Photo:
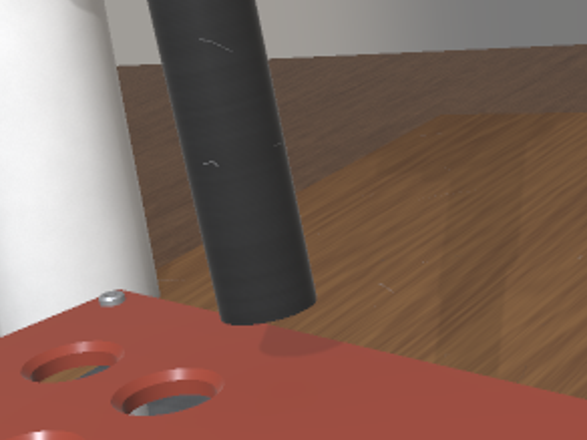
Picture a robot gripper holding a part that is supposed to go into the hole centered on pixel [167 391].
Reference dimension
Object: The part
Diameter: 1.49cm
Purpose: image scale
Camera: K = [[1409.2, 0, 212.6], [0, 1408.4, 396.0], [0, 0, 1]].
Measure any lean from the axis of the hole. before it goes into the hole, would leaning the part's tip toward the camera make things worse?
yes

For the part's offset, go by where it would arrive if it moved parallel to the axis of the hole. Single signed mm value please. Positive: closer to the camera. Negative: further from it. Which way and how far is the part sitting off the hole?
8

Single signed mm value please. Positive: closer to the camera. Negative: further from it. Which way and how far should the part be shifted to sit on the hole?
-8

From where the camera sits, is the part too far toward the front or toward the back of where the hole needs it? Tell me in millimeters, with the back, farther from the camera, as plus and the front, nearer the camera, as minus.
-8 mm

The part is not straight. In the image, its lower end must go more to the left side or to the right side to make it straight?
left

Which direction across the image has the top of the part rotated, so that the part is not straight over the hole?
Left

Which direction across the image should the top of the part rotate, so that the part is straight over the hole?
Right

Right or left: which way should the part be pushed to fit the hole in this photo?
It should be pushed to the left.

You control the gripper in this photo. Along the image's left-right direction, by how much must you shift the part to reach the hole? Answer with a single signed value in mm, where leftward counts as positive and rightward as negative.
+18 mm

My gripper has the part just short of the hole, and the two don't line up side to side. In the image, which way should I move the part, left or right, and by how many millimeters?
Left, 18 mm
